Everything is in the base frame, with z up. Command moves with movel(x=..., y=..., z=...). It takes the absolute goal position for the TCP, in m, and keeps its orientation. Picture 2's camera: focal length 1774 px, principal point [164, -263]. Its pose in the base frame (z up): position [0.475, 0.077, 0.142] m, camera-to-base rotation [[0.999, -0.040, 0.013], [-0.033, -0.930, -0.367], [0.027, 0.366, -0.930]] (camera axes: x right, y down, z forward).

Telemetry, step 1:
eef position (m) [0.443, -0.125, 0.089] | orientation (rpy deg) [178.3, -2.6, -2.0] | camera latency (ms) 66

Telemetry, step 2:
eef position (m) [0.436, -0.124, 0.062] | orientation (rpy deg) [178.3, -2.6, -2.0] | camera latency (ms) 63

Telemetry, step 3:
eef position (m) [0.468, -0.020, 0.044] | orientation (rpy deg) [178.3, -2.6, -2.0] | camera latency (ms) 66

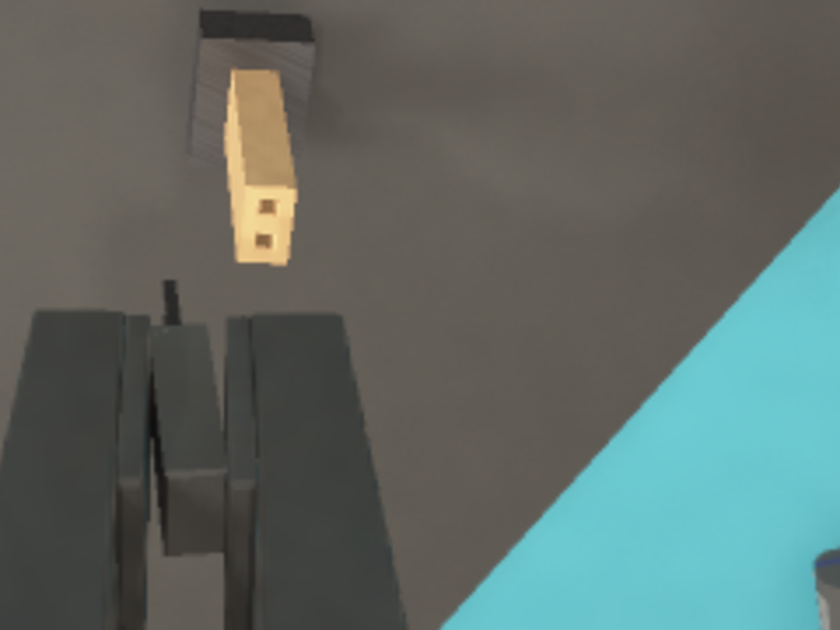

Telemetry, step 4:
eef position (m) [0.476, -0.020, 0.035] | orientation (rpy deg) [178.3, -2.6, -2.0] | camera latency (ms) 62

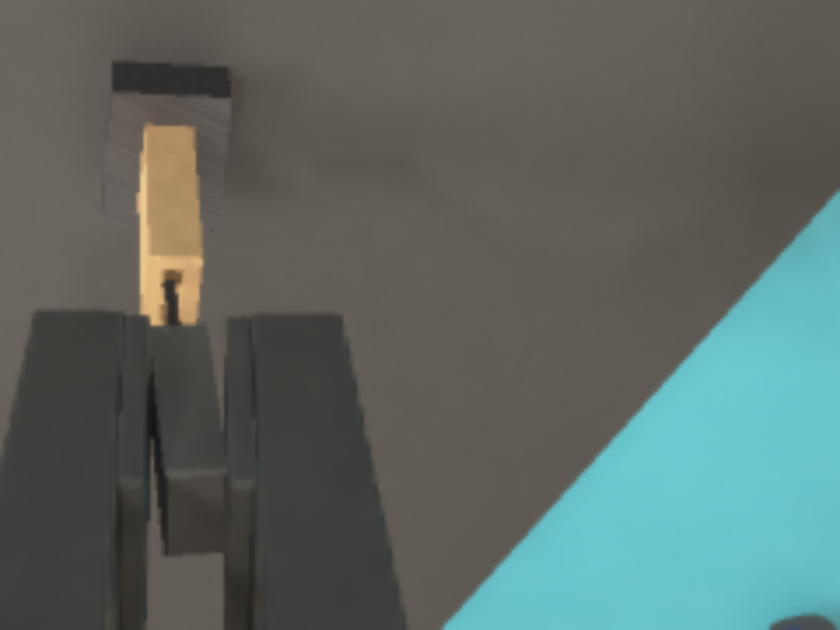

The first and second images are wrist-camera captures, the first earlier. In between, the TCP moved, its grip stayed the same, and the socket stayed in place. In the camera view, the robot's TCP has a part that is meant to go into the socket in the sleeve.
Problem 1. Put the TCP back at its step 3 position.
movel(x=0.468, y=-0.020, z=0.044)
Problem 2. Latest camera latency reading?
62 ms
